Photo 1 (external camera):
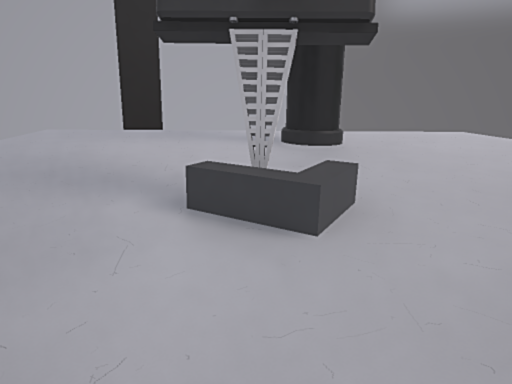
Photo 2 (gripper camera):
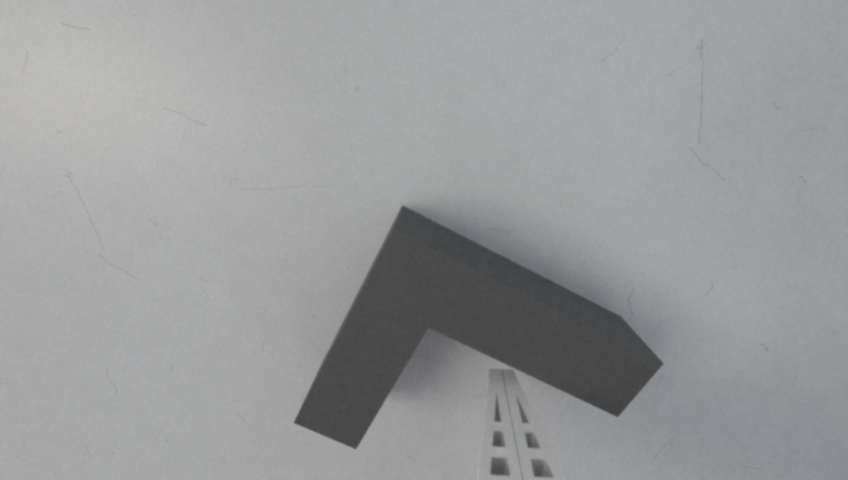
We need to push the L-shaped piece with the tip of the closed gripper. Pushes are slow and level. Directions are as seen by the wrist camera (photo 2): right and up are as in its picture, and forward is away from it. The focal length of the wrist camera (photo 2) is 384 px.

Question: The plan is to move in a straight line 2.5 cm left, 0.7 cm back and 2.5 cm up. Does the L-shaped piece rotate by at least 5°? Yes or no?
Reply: No
